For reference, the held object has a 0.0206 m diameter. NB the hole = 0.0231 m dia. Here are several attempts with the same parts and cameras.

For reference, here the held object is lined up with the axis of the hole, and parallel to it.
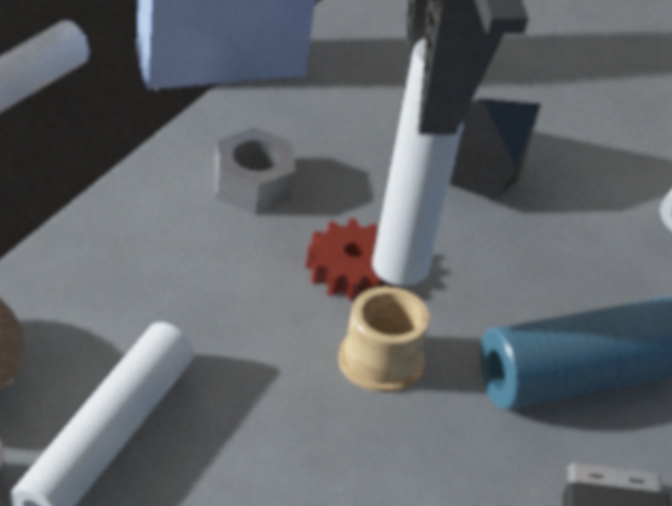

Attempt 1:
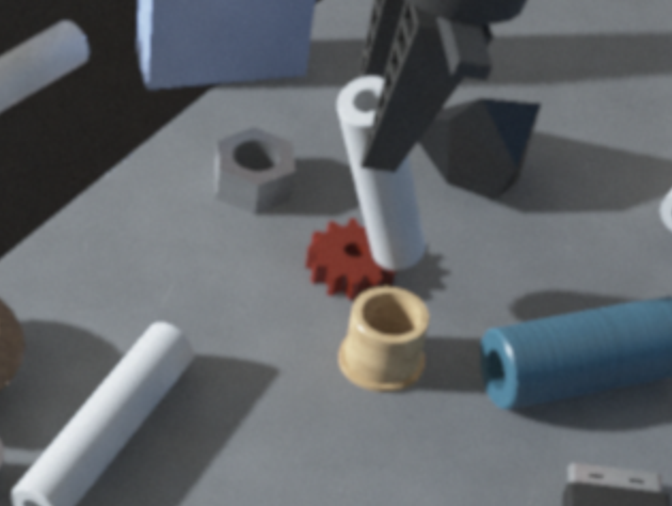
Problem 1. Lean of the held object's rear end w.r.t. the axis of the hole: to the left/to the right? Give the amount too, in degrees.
12.3 degrees left

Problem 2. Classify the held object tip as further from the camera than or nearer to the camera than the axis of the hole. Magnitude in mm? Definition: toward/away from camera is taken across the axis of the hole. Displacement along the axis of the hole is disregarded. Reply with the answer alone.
33.0 mm further

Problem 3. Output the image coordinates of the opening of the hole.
(391, 314)

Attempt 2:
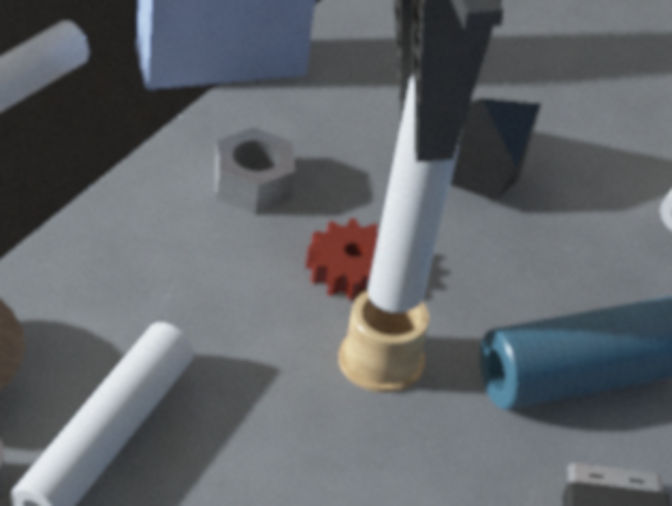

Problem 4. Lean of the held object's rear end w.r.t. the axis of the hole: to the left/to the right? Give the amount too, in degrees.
0.3 degrees right

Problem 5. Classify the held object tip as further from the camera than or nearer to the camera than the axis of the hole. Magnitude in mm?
0.1 mm further

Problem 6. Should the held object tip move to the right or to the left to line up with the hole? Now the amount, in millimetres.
0.2 mm left

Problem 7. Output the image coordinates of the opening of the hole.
(391, 314)

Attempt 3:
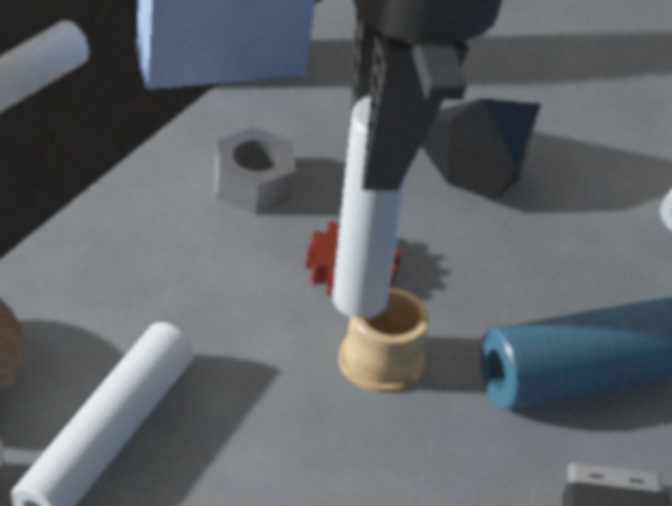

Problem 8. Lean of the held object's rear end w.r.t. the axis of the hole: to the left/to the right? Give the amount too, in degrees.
2.2 degrees left

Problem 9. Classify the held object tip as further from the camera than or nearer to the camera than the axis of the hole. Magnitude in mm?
4.6 mm further

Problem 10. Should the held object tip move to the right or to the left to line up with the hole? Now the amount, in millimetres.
12.7 mm right

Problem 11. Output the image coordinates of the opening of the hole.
(391, 314)

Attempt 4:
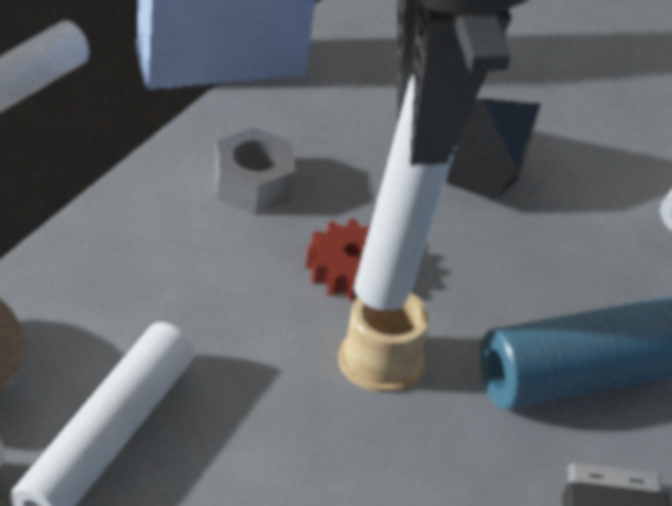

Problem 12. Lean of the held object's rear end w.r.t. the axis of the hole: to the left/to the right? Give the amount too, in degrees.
3.4 degrees right

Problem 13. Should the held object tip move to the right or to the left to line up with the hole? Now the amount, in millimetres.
5.0 mm right

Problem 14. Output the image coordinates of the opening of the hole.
(391, 314)

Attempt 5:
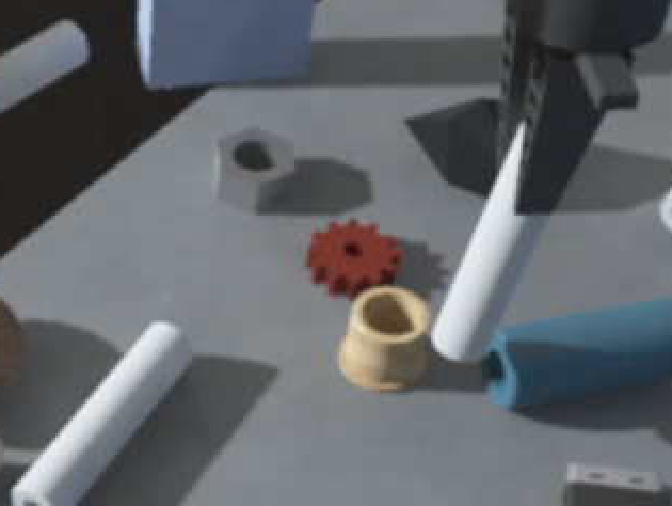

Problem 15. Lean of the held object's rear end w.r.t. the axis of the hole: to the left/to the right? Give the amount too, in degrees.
7.3 degrees right

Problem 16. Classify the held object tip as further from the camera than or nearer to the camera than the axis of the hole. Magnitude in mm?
20.0 mm nearer

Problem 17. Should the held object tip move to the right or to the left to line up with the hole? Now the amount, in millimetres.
27.0 mm left

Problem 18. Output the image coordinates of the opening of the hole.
(391, 314)

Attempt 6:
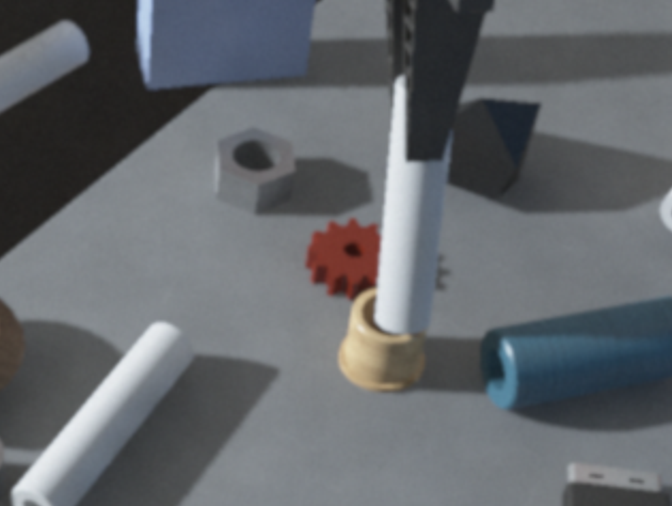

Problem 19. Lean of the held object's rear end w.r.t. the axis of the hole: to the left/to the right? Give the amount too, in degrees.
5.5 degrees left

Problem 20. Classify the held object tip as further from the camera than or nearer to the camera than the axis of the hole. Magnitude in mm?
6.7 mm nearer

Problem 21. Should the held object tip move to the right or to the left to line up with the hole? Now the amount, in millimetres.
4.8 mm left

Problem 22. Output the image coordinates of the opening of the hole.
(391, 314)

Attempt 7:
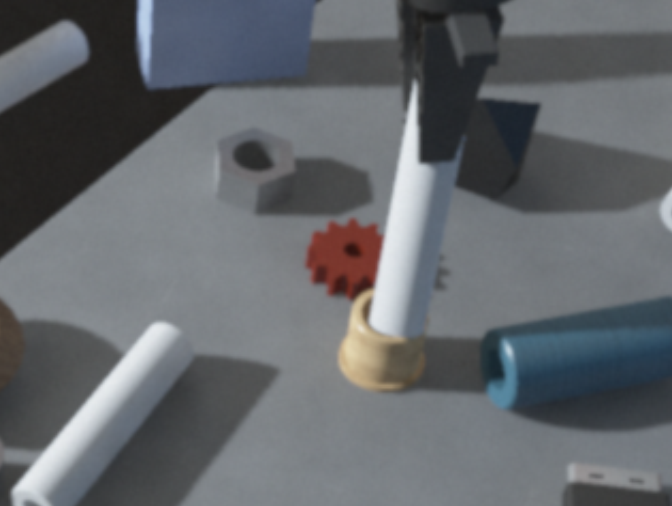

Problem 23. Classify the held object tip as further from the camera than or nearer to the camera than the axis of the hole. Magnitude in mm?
9.7 mm nearer

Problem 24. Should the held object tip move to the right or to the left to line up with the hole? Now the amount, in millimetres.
3.0 mm left

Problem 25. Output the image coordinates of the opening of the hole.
(391, 314)
